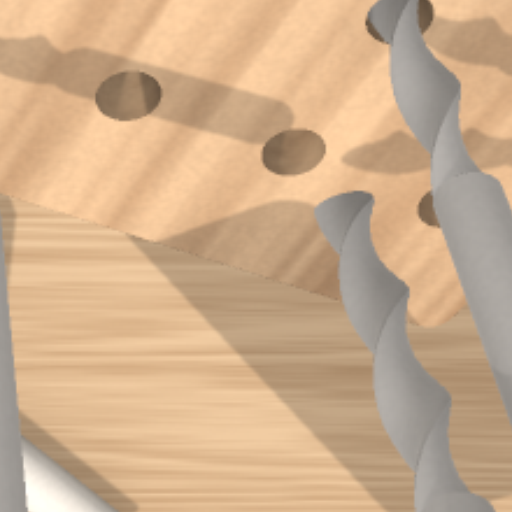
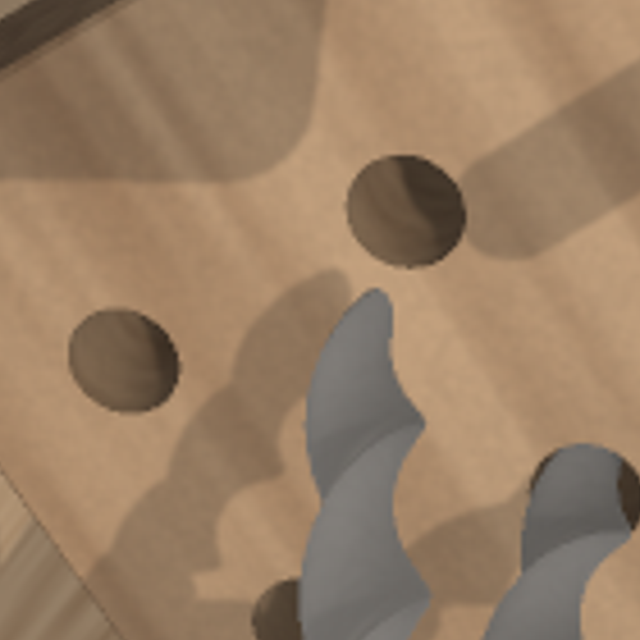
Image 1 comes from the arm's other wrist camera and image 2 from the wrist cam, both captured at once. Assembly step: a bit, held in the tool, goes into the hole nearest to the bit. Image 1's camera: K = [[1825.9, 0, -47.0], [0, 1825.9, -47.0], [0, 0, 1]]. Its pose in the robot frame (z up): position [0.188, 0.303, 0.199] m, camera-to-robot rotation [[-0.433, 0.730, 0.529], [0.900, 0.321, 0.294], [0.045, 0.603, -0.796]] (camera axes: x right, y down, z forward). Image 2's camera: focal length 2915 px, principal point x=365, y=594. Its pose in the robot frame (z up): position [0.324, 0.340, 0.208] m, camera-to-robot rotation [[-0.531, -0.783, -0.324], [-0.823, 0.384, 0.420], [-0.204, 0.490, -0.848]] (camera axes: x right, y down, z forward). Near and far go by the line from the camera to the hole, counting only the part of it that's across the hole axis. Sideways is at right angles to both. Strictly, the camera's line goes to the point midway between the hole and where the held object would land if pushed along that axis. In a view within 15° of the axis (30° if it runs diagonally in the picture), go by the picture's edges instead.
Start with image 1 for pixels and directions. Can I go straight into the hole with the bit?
No. Tilt the bit's tail end 12° to the far side, pivoting on its leading end. Shift the bit 3 mm left. Then push it straight in.
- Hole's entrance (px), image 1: x=293, y=152
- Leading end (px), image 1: x=343, y=204
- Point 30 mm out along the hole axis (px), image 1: x=357, y=380
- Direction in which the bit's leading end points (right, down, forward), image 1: [0.00, -0.42, 0.91]
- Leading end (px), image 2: x=365, y=338
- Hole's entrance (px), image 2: x=405, y=212
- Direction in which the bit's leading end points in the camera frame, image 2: [0.00, -0.56, 0.83]
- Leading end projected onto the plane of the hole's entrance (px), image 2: x=399, y=268
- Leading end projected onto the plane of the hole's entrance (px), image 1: x=324, y=141
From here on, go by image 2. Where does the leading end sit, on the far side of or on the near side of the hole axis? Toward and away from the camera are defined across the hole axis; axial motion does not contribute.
Far side
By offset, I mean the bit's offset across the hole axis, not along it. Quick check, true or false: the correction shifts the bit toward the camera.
True
